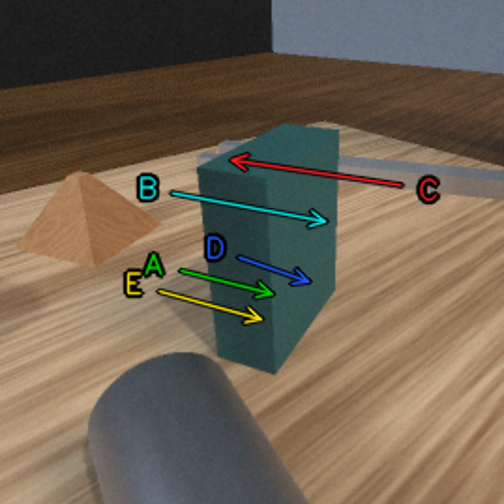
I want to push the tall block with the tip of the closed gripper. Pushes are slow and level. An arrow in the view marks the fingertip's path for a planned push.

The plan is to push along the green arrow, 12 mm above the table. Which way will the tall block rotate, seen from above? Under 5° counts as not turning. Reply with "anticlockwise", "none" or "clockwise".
none
